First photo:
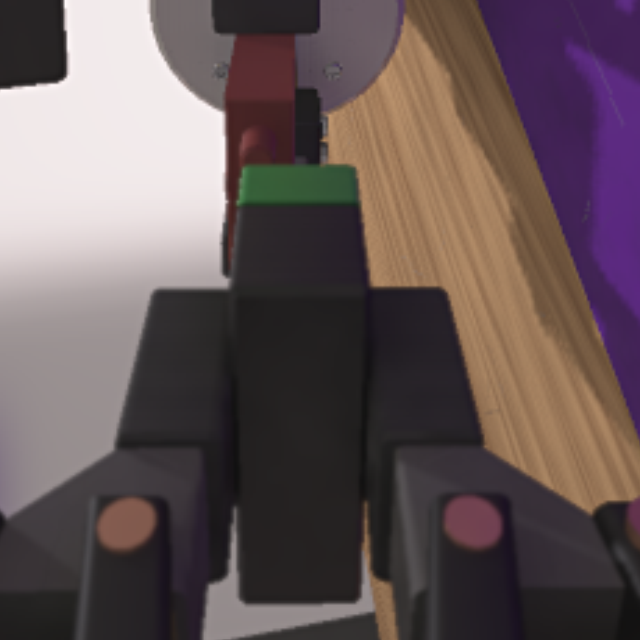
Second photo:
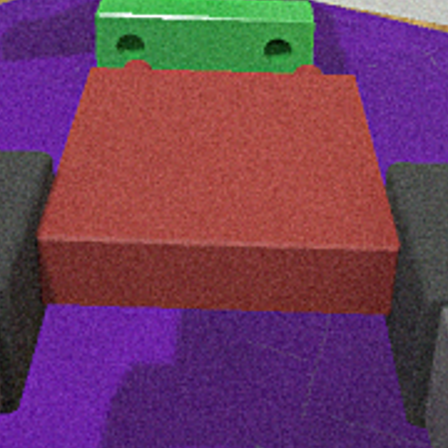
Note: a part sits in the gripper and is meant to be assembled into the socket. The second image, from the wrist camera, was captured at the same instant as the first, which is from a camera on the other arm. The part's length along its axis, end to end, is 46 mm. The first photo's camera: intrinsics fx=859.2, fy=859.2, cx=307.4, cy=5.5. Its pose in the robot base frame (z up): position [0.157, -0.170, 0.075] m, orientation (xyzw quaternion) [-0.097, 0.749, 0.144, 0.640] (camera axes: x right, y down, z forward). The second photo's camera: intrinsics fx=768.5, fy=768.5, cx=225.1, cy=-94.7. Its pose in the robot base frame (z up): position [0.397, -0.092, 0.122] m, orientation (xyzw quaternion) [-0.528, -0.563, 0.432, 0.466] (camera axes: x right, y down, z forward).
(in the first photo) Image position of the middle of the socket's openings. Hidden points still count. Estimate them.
(299, 310)

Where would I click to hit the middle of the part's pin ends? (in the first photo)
(258, 248)

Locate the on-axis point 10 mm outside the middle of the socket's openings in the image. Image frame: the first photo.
(299, 263)

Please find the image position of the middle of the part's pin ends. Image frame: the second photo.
(222, 73)

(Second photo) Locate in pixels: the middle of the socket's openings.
(204, 48)

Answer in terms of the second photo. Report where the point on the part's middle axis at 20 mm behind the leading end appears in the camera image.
(220, 144)

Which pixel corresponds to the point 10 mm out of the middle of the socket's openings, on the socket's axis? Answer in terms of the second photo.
(201, 75)

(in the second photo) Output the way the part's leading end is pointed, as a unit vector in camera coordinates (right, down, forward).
[0.01, -0.34, 0.94]

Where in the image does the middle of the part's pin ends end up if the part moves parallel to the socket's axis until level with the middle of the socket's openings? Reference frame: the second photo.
(224, 21)

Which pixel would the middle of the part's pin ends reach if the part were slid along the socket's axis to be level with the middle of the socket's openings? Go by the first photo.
(252, 335)

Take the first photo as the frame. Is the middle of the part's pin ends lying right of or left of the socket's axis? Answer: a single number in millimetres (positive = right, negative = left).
-6

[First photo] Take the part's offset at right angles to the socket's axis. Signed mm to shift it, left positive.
-6 mm

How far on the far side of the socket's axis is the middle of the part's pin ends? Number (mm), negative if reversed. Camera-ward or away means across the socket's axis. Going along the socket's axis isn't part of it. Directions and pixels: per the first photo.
4

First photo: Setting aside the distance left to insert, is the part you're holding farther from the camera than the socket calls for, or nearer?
Farther

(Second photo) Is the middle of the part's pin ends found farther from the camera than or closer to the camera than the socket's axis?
Closer

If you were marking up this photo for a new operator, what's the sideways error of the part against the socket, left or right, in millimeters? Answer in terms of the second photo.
Right, 4 mm

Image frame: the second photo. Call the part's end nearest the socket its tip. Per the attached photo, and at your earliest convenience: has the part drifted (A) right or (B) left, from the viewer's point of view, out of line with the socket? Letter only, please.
A

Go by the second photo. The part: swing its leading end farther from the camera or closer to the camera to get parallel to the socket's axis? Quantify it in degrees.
0°
